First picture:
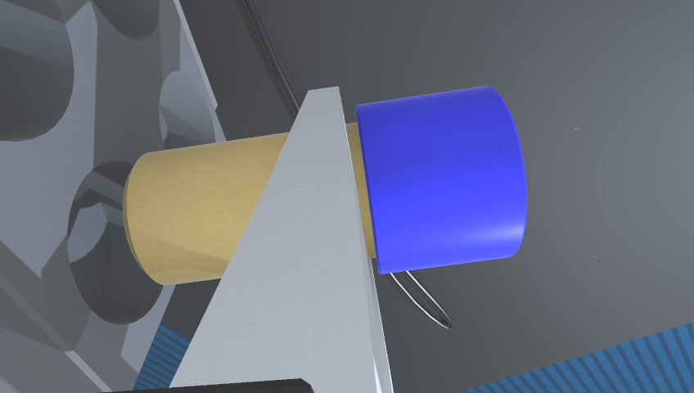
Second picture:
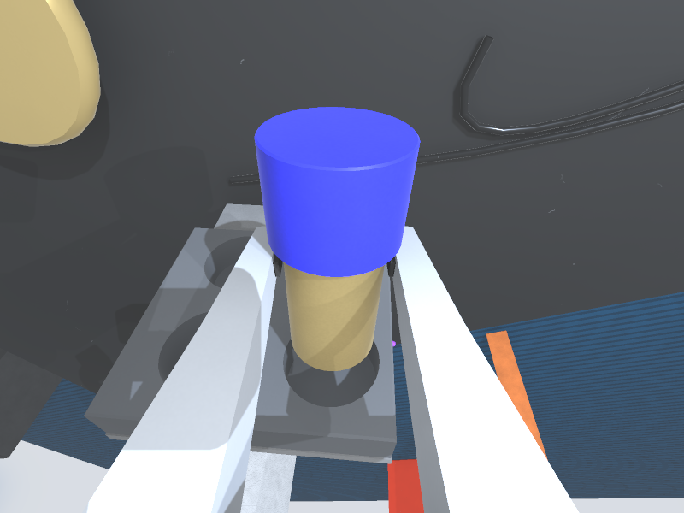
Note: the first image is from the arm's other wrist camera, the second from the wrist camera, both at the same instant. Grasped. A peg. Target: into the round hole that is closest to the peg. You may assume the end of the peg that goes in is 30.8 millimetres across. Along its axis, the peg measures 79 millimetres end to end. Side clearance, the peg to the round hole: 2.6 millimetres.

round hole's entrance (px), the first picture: [127, 240]
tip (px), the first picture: [154, 219]
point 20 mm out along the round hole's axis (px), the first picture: [213, 232]
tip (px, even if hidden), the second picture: [332, 337]
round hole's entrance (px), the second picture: [331, 357]
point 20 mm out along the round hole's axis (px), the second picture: [330, 327]
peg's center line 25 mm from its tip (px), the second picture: [333, 291]
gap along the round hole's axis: 4.0 mm
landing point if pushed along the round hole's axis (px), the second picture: [332, 342]
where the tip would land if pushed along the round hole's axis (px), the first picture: [138, 221]
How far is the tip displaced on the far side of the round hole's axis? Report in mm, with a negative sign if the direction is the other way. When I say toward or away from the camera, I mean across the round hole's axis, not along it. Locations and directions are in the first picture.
4.7
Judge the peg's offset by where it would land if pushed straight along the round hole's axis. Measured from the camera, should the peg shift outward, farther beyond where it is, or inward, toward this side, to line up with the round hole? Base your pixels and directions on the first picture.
Inward
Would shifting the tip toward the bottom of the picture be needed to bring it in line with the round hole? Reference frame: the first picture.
yes
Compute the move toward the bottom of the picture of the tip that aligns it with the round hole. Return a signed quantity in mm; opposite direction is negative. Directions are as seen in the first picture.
4.2
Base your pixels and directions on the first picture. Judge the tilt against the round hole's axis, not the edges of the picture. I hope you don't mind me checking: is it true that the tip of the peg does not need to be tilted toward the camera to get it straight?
Yes
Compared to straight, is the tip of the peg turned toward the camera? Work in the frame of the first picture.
Yes
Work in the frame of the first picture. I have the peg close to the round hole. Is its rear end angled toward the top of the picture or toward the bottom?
Top
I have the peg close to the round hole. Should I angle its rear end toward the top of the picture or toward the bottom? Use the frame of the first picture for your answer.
Bottom
